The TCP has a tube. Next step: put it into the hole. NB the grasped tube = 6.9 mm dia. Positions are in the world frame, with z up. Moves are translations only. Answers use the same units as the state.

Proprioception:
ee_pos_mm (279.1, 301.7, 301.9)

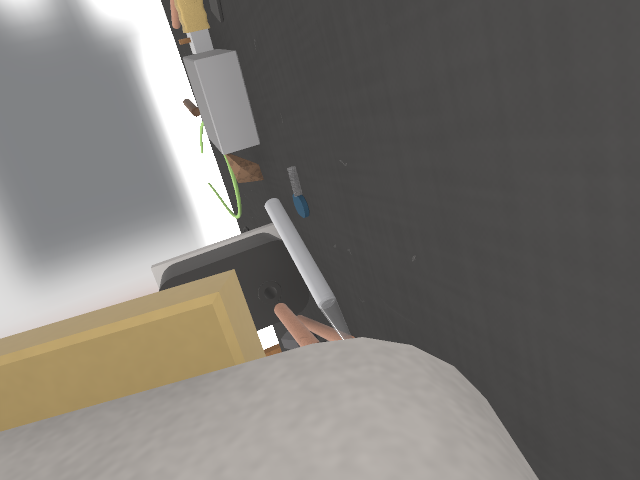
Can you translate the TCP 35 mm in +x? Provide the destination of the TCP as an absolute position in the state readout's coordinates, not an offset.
(314.1, 301.7, 301.9)
